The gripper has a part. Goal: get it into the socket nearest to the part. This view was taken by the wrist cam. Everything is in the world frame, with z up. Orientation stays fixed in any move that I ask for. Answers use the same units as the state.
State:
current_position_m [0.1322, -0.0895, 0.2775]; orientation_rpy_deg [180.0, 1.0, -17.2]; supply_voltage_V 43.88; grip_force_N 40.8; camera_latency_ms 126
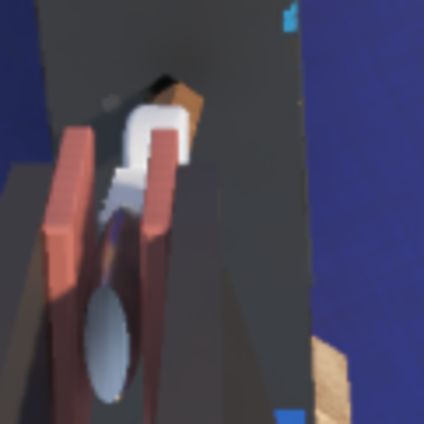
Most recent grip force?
40.8 N
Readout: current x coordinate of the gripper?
0.1322 m
